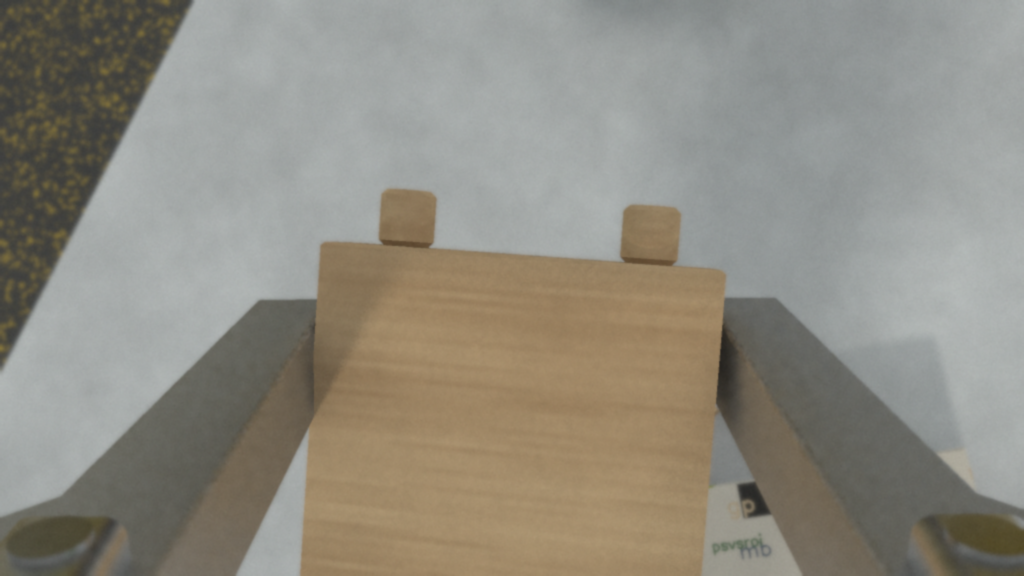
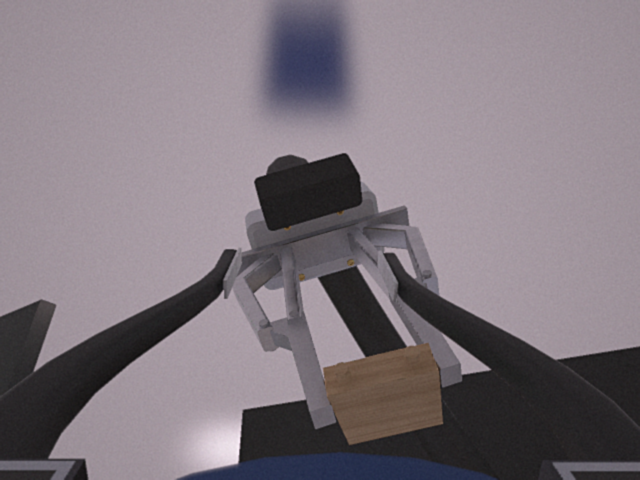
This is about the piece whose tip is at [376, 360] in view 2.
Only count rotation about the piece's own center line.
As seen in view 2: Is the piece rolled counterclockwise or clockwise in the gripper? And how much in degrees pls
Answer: Clockwise, 7°

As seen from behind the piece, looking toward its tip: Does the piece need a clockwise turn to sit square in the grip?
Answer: Yes
